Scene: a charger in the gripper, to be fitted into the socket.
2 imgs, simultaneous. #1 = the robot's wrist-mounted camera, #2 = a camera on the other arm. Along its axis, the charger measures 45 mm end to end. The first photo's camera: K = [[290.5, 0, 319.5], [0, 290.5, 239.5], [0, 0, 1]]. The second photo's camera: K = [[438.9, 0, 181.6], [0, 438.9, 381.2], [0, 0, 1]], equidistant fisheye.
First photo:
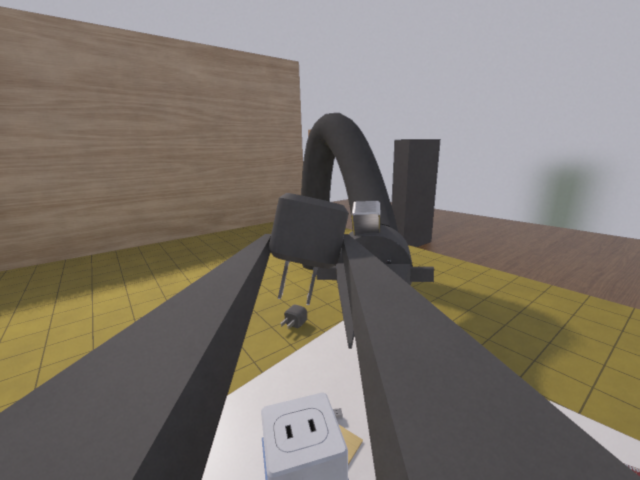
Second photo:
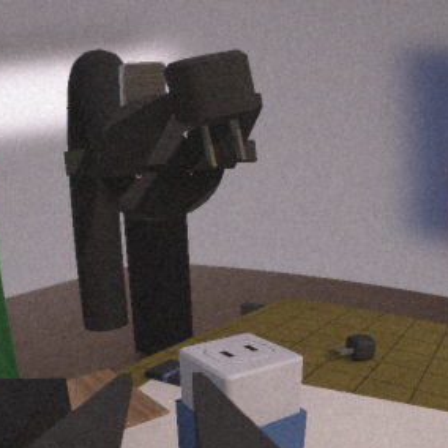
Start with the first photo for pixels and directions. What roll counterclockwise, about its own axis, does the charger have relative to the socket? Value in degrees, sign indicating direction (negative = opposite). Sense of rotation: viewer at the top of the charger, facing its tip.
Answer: -15
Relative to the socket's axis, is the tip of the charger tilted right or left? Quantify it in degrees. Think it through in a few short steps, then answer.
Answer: Tip at (293, 300)
30 mm back along its center line: (308, 234)
If it were straight, that would be at (290, 235)
The difference has a component of 18.3 px right
At about 2.36 px/mm, that's 18.3 / 2.36 = 7.8 mm
Its top leans asin(7.8 / 30) = 15° that way, so its tip points left
Answer: 15° left
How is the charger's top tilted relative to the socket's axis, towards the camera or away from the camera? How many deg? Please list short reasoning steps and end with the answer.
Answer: If it were straight, the charger would be seen about 62° from end-on
It's seen about 74° from end-on
Its top leans 74 - 62 = 12° away from the camera, so its tip points towards the camera
Answer: 12° away
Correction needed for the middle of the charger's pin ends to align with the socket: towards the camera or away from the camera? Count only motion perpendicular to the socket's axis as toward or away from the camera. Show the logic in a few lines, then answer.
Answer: The first photo: tip at (293, 300), socket at (300, 428)
The second photo: tip at (227, 161), socket at (239, 351)
Let g be the gap along the axis, d the offset away from the first photo's camera, and s the offset to the right in the first photo
s ≈ 0.4 mm
In the first photo it looks 47.9 mm out along the axis: 0.65 g + 0.76 d = 47.9
In the second photo it looks 77.3 mm out along the axis: 0.94 g - 0.31 d - 0.15 s = 77.3
Solving: g = 80.4 mm, d = -5.7 mm
Answer: Away
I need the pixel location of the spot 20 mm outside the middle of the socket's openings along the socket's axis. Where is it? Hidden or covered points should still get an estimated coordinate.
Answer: (298, 399)
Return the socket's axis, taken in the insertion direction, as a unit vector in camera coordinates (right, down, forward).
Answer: [0.03, 0.96, 0.29]
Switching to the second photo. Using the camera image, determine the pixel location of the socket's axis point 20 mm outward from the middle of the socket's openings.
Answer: (238, 306)
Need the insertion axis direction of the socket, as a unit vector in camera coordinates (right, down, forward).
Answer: [0.06, 0.91, 0.41]
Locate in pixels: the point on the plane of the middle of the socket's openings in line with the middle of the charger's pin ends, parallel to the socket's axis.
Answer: (232, 347)
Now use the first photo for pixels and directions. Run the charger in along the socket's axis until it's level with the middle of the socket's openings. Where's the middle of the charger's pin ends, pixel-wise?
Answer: (302, 437)
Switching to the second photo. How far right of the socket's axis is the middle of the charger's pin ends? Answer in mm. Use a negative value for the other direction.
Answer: -2.8
